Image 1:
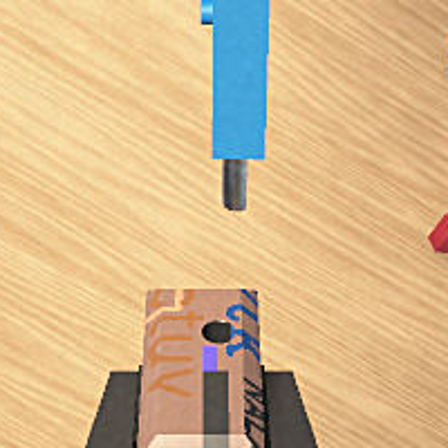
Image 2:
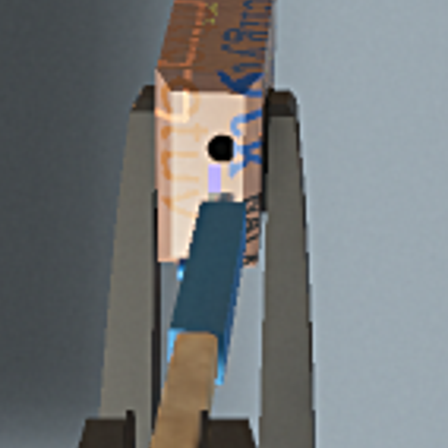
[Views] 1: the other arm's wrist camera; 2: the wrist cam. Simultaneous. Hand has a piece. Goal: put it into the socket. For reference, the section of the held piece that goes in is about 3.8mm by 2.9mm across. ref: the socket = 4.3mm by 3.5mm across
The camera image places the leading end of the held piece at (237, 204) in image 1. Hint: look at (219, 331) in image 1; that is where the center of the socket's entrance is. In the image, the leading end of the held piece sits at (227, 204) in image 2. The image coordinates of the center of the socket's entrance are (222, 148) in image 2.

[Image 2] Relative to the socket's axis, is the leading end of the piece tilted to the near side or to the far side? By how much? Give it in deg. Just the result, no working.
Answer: far side, 7.7°

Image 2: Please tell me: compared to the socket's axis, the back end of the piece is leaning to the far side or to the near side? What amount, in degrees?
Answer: near side, 7.7°

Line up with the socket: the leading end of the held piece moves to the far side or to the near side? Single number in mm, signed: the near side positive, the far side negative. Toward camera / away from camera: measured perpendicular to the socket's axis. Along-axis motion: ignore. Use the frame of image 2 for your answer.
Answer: -1

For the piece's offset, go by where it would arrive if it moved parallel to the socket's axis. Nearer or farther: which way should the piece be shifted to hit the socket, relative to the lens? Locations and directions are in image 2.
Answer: Farther

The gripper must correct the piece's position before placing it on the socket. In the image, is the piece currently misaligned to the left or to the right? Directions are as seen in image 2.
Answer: To the right

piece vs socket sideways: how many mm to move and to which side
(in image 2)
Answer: 2 mm, left
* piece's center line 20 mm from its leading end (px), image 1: (239, 47)
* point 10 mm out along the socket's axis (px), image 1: (219, 272)
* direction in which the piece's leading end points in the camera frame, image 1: [0.00, 0.83, 0.55]
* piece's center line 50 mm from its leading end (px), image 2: (196, 356)
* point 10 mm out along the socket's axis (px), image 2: (217, 179)
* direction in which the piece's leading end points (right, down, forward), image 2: [0.12, -0.39, 0.91]
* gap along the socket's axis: 20 mm
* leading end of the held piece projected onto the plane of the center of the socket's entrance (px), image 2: (236, 142)
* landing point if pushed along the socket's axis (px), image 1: (234, 325)
